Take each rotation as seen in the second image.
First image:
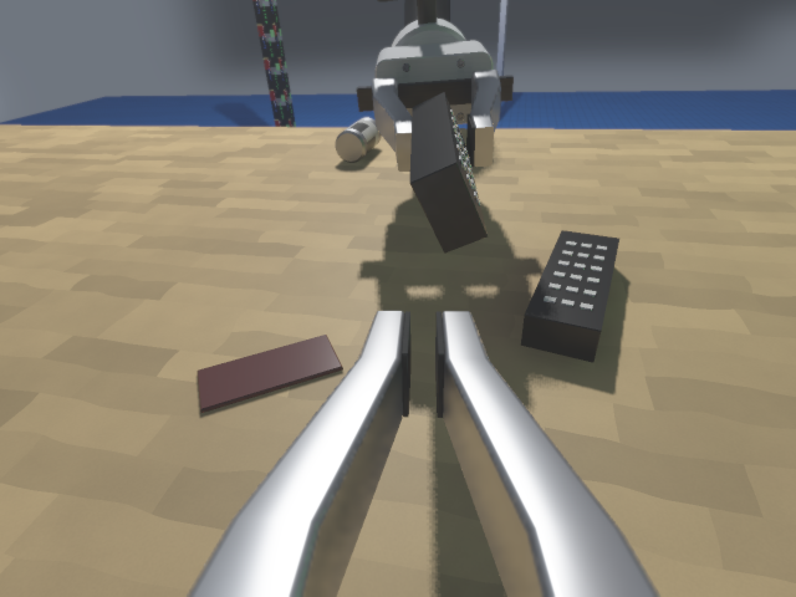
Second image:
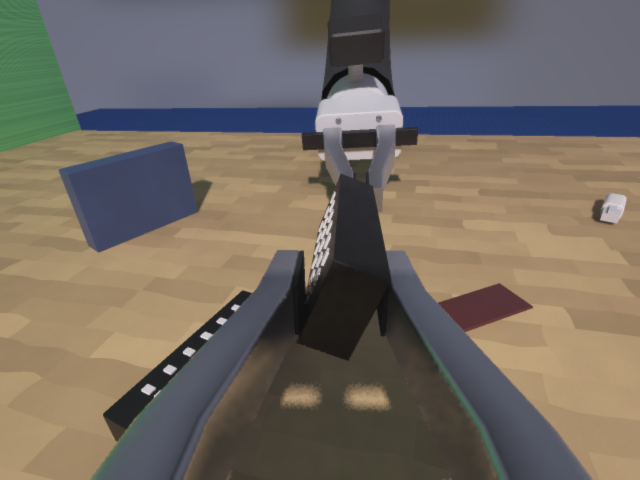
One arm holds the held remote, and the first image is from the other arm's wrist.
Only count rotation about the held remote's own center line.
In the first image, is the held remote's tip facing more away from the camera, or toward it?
toward

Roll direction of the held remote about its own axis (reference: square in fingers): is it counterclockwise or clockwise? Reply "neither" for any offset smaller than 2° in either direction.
clockwise

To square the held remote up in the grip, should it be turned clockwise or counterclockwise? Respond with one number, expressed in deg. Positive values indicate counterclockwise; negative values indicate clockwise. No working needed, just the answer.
22
